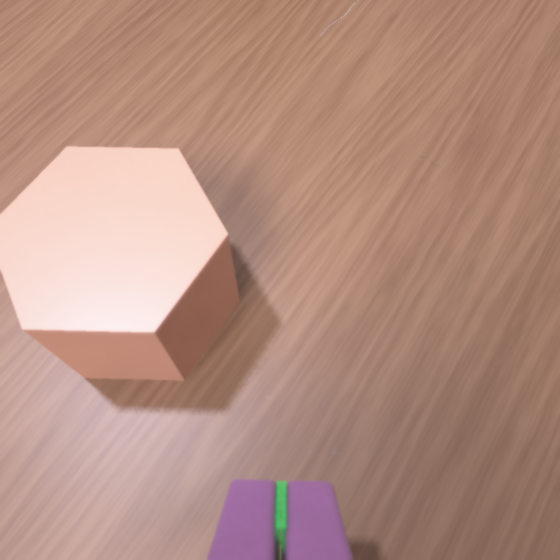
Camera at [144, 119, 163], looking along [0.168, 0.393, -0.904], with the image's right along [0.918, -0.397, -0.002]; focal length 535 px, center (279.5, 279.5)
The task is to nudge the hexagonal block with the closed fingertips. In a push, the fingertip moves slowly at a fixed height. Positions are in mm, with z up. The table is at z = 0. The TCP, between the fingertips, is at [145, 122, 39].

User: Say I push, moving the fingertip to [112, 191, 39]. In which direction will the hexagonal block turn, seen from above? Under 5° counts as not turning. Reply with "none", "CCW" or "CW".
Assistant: CW

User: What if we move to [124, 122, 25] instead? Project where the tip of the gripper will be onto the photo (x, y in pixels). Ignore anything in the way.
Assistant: [195, 557]
